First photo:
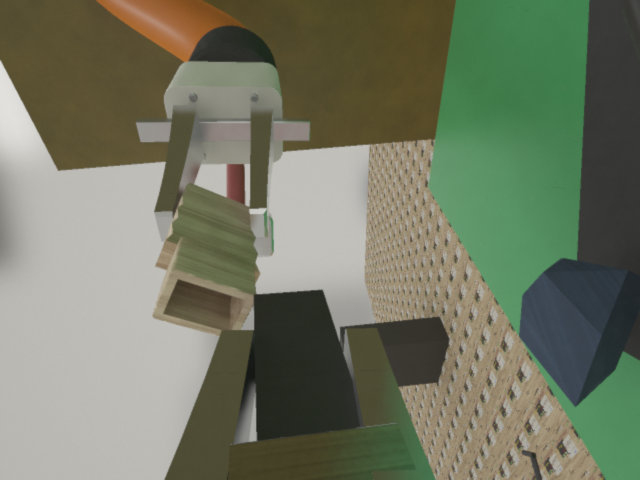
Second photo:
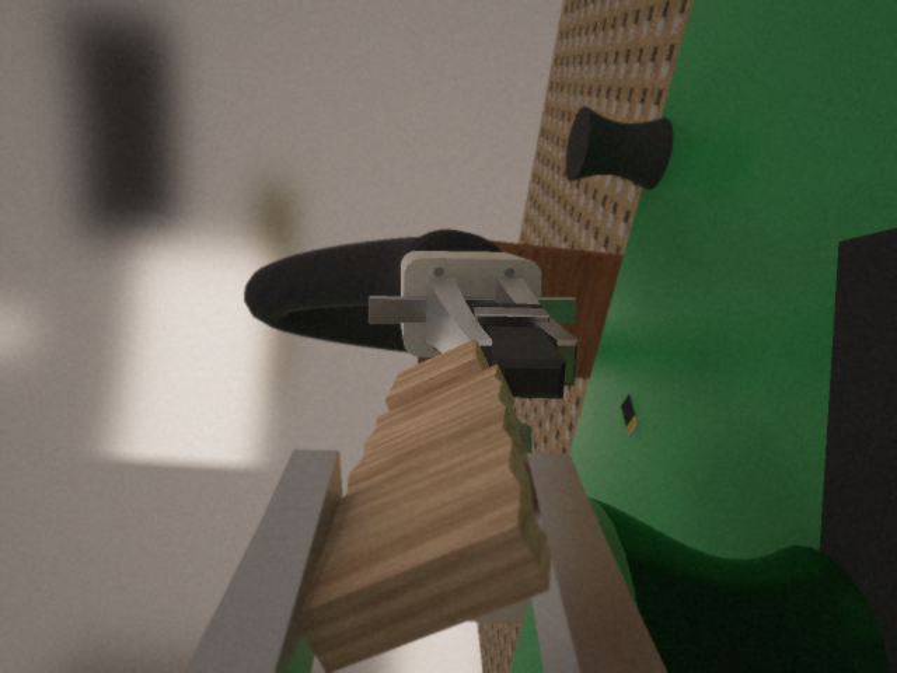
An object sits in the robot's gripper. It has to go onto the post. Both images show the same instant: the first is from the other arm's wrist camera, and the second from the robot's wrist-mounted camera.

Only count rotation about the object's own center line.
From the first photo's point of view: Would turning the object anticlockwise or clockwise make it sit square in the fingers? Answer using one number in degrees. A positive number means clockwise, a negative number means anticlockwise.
-27

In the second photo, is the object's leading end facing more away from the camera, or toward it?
Away

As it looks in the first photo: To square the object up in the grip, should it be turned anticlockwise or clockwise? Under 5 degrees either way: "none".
Anticlockwise
